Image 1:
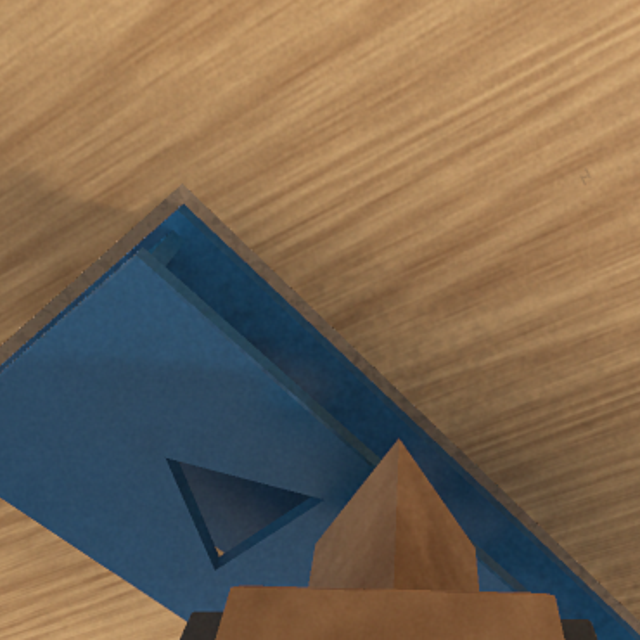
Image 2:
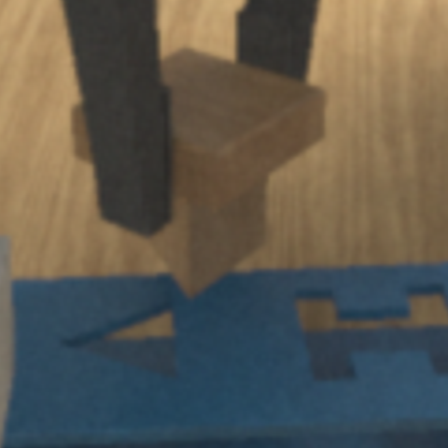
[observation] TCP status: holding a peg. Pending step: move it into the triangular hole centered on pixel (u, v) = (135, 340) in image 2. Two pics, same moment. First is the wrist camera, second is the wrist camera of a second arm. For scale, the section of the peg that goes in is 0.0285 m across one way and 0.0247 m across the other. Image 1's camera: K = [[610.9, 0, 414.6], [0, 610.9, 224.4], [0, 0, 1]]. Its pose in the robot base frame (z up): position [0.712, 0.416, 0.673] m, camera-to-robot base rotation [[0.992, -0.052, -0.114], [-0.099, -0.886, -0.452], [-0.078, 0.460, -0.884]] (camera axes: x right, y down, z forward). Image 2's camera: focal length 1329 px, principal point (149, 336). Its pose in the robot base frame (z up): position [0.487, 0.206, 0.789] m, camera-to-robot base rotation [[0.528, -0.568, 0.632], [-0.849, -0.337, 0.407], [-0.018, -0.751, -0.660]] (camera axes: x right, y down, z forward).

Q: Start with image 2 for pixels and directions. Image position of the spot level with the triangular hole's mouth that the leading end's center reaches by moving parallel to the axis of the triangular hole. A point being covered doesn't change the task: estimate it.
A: (200, 273)
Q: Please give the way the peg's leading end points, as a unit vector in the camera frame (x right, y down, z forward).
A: [0.03, 0.82, 0.58]
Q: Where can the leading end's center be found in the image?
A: (200, 263)
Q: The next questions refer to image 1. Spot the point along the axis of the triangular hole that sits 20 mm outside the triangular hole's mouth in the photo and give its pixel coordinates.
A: (200, 621)
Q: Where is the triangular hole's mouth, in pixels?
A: (235, 511)
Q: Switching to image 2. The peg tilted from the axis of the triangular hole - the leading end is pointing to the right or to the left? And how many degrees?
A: right, 0.4°
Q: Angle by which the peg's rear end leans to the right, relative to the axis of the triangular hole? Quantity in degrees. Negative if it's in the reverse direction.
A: -0.4
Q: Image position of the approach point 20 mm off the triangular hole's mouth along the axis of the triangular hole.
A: (132, 260)
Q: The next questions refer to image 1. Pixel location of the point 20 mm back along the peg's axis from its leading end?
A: (392, 619)
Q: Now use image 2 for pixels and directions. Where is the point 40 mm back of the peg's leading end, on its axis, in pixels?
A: (199, 102)
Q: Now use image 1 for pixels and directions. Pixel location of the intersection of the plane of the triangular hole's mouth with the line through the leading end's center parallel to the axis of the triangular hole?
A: (397, 494)
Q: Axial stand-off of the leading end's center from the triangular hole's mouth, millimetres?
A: 2.7 mm
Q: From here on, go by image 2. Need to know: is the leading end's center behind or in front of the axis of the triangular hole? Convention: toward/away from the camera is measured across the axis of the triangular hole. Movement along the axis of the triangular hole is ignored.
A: behind
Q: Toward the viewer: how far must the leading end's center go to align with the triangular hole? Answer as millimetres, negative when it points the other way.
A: 25.9
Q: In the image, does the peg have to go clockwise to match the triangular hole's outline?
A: No.
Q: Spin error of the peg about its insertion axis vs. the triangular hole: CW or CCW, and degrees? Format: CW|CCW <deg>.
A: CW 41.7
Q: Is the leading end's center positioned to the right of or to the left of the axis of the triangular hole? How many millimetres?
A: right, 14.6 mm
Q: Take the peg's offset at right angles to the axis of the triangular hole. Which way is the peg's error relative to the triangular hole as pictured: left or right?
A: Right
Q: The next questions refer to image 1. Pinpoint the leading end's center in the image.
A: (396, 506)
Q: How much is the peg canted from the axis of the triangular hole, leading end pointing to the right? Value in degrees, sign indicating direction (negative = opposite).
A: 0.3
